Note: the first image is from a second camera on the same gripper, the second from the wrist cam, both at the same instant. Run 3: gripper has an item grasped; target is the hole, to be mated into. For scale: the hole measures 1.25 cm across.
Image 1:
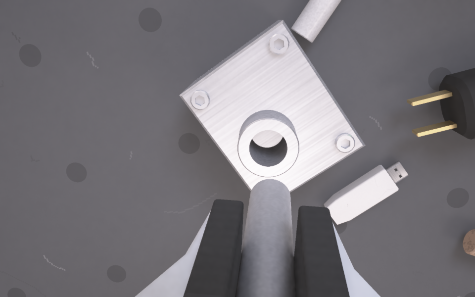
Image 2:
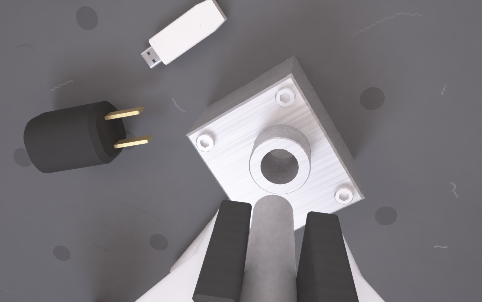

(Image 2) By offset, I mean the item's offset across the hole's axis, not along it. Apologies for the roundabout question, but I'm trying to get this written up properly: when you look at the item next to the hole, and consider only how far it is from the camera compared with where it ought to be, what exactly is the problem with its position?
It's too close to the camera

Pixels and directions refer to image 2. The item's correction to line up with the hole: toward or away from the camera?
Away

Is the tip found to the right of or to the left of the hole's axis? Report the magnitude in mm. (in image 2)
0.0 mm

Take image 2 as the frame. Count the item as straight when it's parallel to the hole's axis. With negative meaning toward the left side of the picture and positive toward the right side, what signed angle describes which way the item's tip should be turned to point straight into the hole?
+2.4°

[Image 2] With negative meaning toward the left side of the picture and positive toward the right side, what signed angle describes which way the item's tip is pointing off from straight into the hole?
-2.4°

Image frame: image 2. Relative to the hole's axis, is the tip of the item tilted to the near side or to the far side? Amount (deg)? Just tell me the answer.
far side, 2.8°
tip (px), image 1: (270, 197)
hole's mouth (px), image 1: (268, 148)
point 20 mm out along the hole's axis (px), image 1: (269, 168)
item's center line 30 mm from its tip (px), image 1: (266, 266)
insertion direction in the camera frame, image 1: [0.05, -0.29, 0.96]
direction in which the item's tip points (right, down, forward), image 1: [0.10, -0.33, 0.94]
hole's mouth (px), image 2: (279, 166)
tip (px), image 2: (272, 213)
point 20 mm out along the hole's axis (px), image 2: (275, 195)
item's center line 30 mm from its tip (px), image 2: (269, 286)
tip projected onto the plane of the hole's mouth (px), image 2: (280, 159)
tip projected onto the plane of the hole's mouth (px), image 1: (267, 156)
